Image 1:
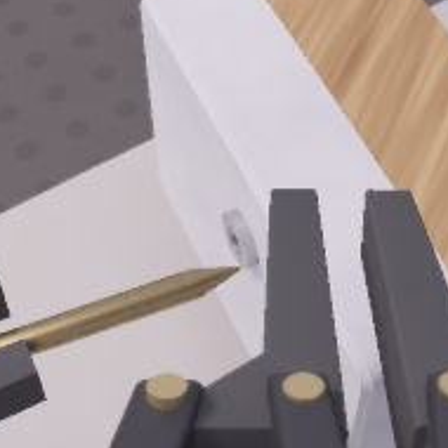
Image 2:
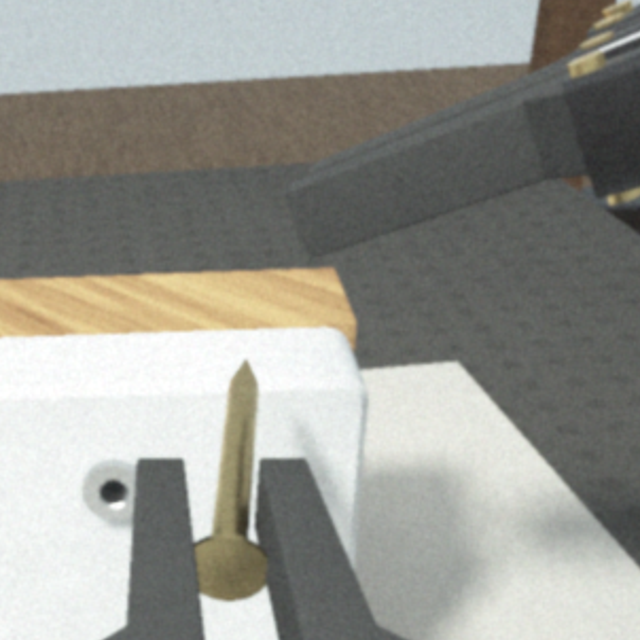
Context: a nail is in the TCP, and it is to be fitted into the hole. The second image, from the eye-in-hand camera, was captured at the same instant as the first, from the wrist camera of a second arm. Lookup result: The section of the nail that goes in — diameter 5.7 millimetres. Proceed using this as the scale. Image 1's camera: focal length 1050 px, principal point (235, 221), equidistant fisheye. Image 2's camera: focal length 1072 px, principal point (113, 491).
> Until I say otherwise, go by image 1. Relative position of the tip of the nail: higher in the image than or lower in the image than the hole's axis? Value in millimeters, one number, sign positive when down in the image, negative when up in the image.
5.3
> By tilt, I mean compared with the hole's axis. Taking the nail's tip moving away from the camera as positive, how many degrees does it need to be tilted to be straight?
10°
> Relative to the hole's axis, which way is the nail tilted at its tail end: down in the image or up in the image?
up
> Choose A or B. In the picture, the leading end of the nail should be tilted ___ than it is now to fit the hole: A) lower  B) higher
B
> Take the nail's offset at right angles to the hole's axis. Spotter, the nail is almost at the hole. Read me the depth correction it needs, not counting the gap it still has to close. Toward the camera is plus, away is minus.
-43.1 mm
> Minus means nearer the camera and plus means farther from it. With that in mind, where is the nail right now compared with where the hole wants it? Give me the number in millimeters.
-43.1 mm
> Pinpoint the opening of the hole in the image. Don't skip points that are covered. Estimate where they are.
(234, 241)
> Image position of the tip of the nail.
(240, 268)
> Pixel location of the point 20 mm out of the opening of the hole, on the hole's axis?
(150, 274)
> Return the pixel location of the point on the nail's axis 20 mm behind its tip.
(134, 304)
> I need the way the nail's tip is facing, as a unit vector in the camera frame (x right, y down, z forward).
[0.94, -0.32, 0.05]
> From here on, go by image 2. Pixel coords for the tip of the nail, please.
(246, 360)
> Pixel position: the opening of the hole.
(113, 493)
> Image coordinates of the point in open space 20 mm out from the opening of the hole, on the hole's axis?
(111, 549)
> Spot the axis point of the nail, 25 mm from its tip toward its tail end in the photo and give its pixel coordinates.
(238, 442)
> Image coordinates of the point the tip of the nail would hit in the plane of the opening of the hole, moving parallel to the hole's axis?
(241, 336)
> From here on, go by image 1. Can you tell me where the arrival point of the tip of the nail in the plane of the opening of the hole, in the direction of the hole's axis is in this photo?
(293, 247)
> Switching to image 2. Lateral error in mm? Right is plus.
26.9 mm
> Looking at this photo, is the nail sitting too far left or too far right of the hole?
It's sitting too far right.
